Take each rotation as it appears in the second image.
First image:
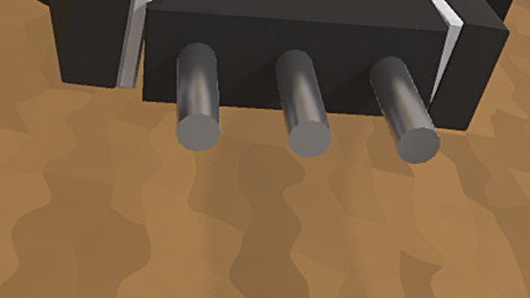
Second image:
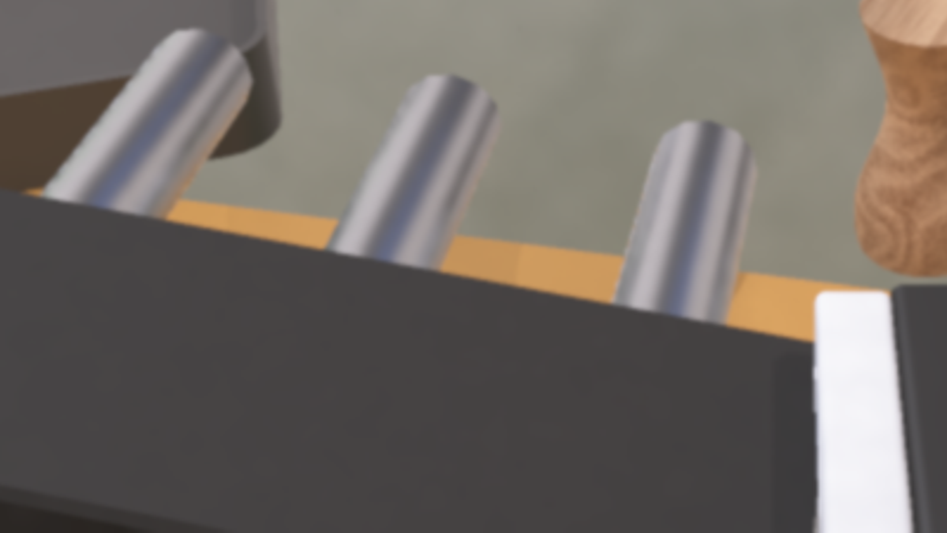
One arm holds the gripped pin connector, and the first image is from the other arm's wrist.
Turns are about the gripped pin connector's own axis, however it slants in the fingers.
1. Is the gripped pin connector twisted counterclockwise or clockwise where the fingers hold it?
Clockwise

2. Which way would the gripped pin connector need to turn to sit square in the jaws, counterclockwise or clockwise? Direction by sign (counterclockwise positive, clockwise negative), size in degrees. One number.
7
